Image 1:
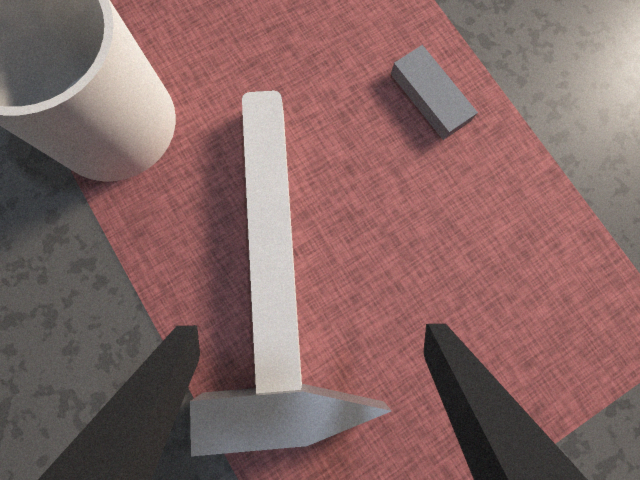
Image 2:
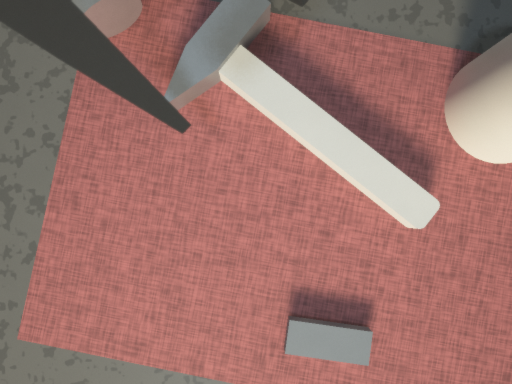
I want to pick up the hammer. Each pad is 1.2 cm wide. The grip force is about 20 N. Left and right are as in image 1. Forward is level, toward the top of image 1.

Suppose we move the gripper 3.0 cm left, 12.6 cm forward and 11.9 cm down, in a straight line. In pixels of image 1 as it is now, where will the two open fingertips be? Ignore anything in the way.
(210, 121) and (317, 121)

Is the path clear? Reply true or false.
false

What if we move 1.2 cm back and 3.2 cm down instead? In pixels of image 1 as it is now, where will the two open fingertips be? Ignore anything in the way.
(221, 369) and (404, 367)

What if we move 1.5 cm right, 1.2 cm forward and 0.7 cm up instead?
(250, 298) and (482, 296)

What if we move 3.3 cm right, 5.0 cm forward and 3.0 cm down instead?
(313, 201) and (484, 200)
